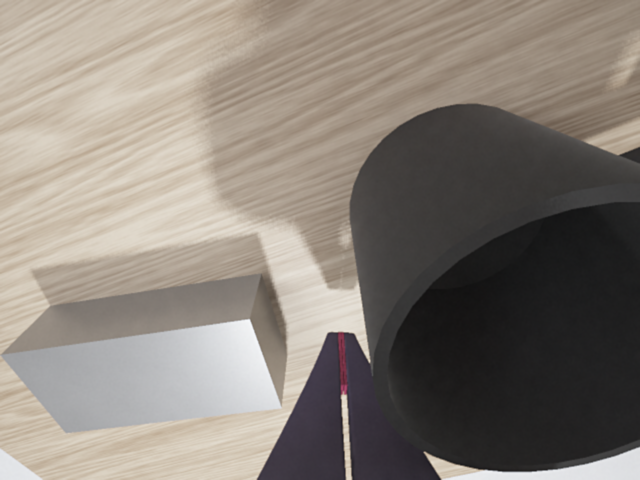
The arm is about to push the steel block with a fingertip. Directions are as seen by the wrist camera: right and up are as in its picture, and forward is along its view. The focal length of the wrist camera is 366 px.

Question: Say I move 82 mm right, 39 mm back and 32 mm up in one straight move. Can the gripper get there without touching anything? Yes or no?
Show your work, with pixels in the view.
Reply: Path of the gripper's tip: (340, 335) to (578, 275)
Height above the table: 20 mm to 39 mm
After 15 mm, a finger hits the mug at (487, 469).
Answer: No
